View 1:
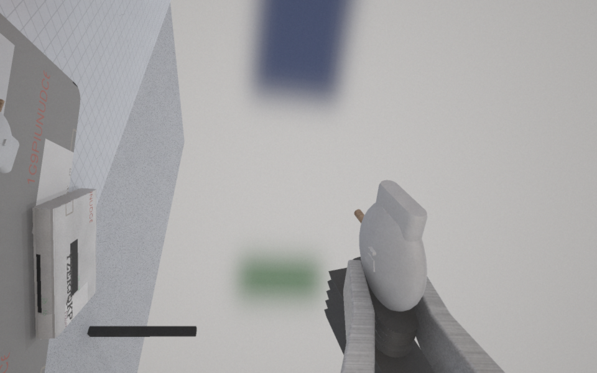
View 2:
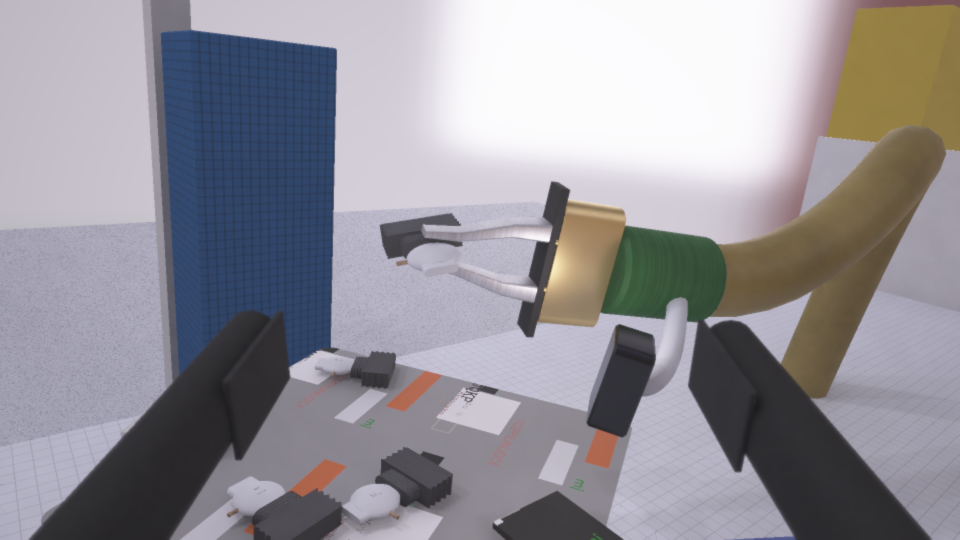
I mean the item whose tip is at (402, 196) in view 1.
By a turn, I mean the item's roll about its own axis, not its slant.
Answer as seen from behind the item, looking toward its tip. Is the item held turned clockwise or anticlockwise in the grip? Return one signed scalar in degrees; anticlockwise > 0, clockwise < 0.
-16

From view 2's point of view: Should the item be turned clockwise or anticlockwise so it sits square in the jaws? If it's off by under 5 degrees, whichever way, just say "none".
clockwise

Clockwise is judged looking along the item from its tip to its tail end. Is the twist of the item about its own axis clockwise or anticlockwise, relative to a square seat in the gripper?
anticlockwise

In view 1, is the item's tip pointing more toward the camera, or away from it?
toward

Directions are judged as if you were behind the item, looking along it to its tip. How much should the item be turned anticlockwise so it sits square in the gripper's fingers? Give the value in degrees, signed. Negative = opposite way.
16
